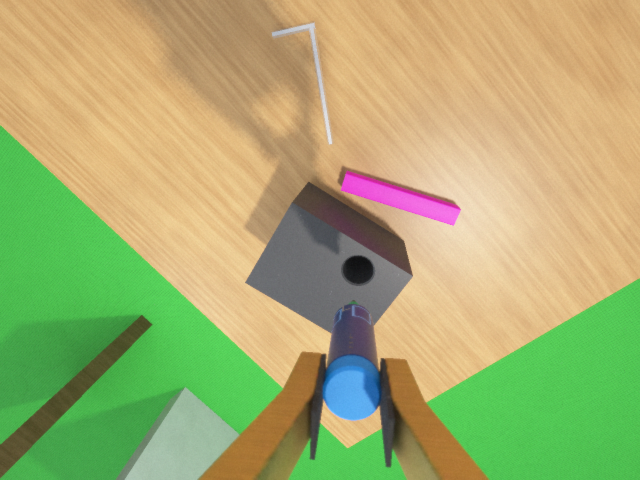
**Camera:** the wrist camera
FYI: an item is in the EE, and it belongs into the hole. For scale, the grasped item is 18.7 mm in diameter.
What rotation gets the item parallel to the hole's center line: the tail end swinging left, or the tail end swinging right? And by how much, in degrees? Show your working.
Leading end at (353, 301)
50 mm back along its center line: (352, 339)
If it were straight, that would be at (348, 358)
The difference has a component of 2.6 px right
At about 2.36 px/mm, that's 2.6 / 2.36 = 1.1 mm
Its tail end leans asin(1.1 / 50) = 1° that way, so its leading end points left
=> Left, 1°
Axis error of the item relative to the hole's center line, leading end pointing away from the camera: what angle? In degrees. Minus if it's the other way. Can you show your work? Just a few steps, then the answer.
Leading end at (353, 301)
50 mm back along its center line: (352, 339)
If it were straight, that would be at (348, 358)
The difference has a component of 18.2 px closer to the camera
At about 1.97 px/mm, that's 18.2 / 1.97 = 9.2 mm
Its tail end leans asin(9.2 / 50) = 11° that way, so its leading end points farther from the camera
=> 11
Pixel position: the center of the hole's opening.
(358, 270)
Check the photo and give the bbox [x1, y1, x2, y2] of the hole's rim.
[342, 256, 373, 284]
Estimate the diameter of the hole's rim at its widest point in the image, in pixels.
31 px
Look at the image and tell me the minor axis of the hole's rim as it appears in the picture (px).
28 px
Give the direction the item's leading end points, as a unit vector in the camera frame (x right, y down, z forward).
[0.09, -0.16, 0.98]
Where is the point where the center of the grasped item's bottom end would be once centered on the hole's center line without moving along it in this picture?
(355, 302)
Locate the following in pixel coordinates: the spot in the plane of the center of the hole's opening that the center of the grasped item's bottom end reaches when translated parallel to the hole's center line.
(356, 270)
